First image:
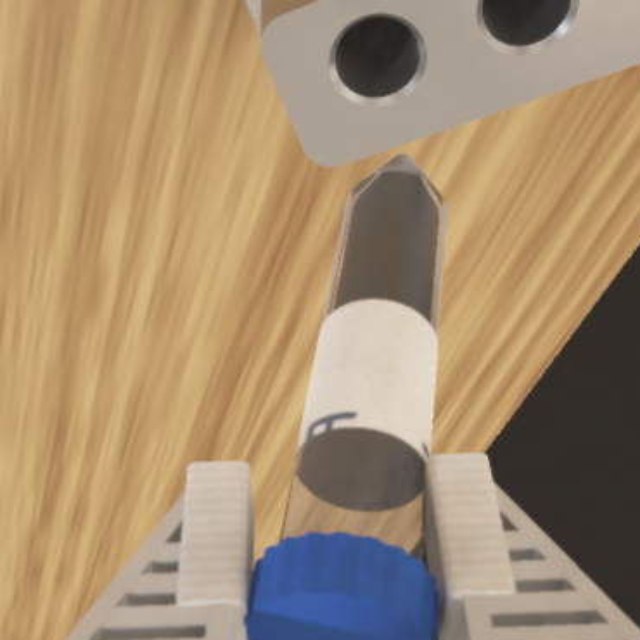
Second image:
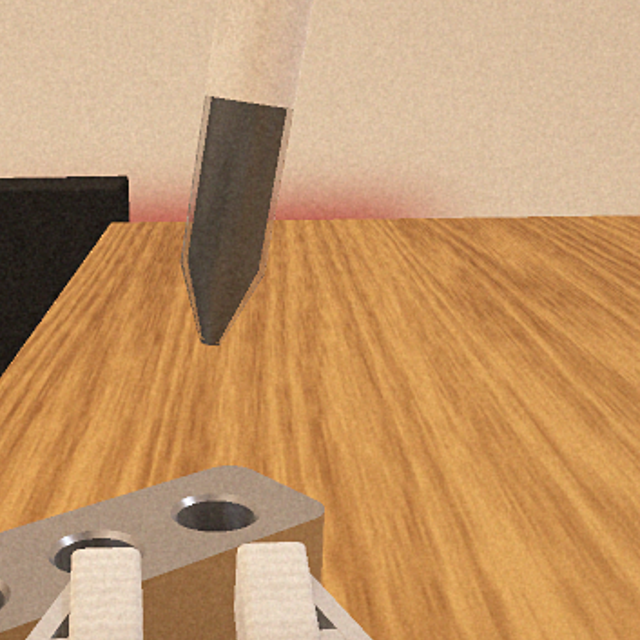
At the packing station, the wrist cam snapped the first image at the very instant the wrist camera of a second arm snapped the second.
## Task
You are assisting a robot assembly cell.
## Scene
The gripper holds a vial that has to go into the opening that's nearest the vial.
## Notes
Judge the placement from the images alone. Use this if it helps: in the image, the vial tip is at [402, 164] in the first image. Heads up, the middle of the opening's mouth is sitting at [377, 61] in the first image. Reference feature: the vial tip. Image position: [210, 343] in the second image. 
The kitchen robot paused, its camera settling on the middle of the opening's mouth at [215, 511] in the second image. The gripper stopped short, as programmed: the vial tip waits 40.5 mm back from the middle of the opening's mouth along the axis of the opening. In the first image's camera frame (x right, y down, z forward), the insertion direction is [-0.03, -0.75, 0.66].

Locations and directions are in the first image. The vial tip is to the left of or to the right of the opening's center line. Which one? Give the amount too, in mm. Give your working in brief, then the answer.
Leading end at [402, 164], opening at [377, 61]
Gap along the axis ≈ 40.5 mm
Pushed straight in, it lands at [384, 55]
Its miss has a component of 7.6 px right
Scale that way ≈ 4.73 px/mm
Offset = 7.6 / 4.73 = 1.6 mm
Answer: 1.6 mm right

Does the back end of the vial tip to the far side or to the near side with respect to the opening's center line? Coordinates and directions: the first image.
near side

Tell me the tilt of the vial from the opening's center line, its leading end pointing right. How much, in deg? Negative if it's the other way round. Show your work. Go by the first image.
Leading end at [402, 164]
50 mm back along its center line: [377, 352]
If it were straight, that would be at [435, 356]
The difference has a component of 56.5 px left
At about 6.81 px/mm, that's 56.5 / 6.81 = 8.3 mm
Its back end leans asin(8.3 / 50) = 10° that way, so its leading end points right
Answer: 10
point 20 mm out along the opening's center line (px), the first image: [385, 111]
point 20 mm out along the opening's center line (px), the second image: [215, 430]
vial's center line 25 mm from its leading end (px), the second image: [229, 223]
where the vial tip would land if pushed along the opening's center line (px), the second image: [211, 514]

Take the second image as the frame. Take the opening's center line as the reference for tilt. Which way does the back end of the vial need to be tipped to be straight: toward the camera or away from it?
The back end needs to be tipped toward the camera.

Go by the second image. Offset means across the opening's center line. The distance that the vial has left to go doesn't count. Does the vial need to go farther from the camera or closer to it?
Farther from the camera, by 1.6 mm.

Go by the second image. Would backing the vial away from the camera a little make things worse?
No
